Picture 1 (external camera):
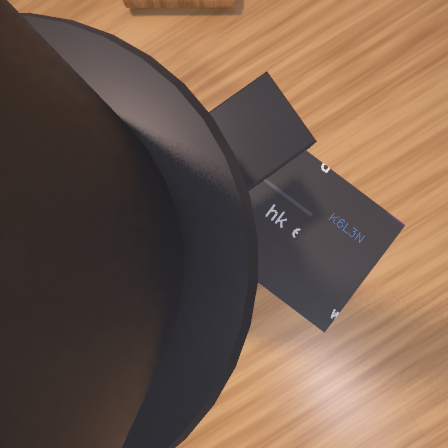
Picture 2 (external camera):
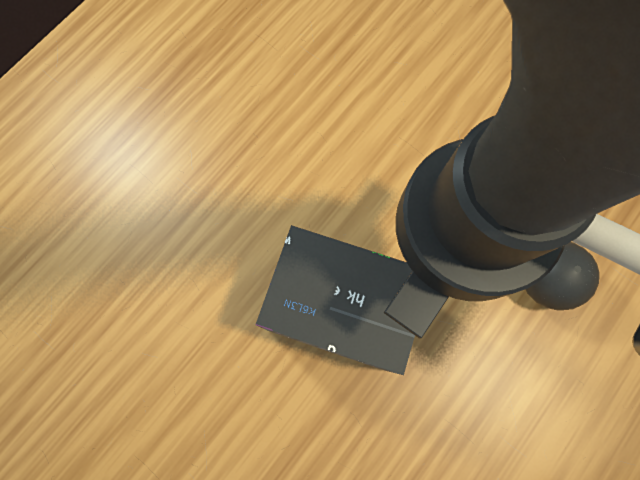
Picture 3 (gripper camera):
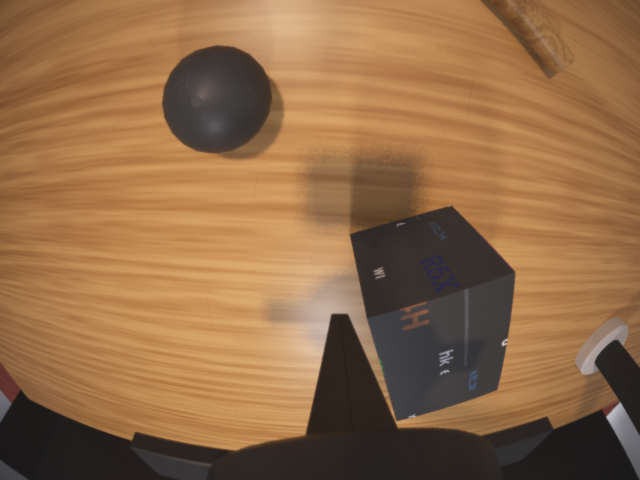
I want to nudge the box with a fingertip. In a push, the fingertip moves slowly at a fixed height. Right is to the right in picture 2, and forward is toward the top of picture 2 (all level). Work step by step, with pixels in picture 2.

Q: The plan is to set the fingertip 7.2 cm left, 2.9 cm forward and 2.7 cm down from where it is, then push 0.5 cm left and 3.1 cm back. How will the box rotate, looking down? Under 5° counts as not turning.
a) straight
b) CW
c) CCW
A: Center of mass: [342, 303]
Path: [328, 225] to [322, 266]
Looking along the push, its line passes 1.9 cm right of the center of mass.
Pushing on the right turns it counterclockwise.
Answer: c
